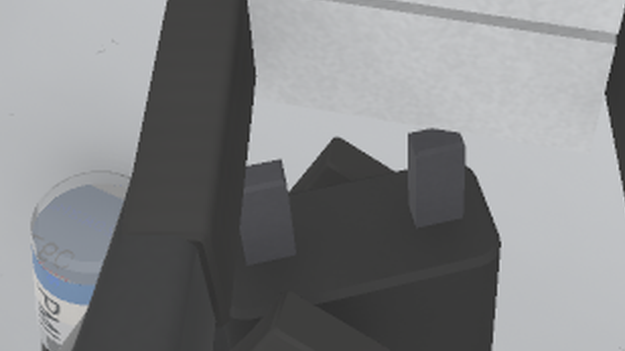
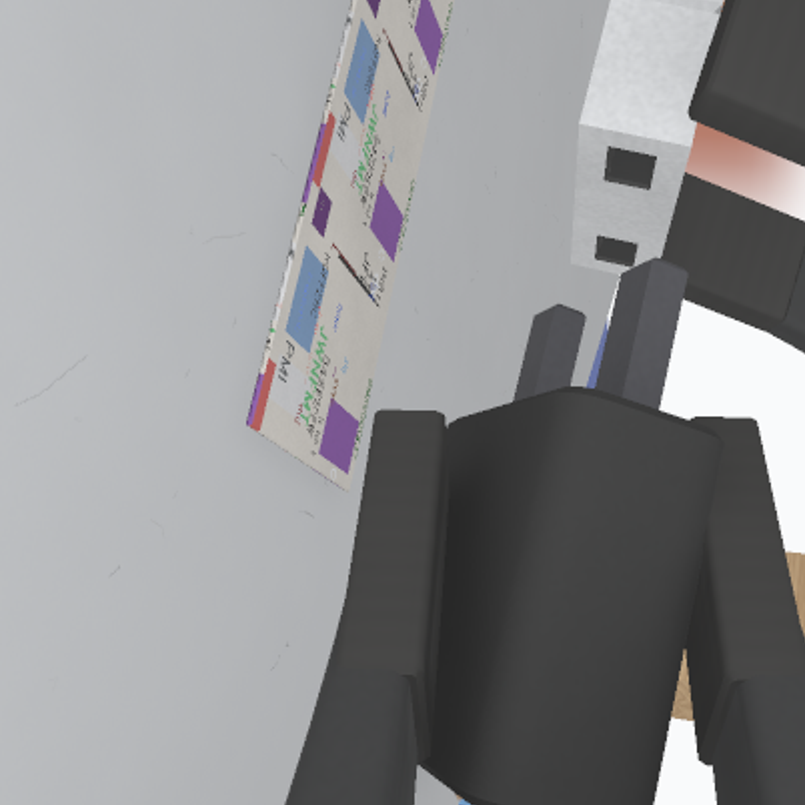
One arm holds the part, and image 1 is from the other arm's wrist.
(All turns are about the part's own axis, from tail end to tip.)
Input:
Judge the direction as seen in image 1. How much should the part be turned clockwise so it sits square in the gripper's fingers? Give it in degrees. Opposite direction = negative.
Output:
+22.4
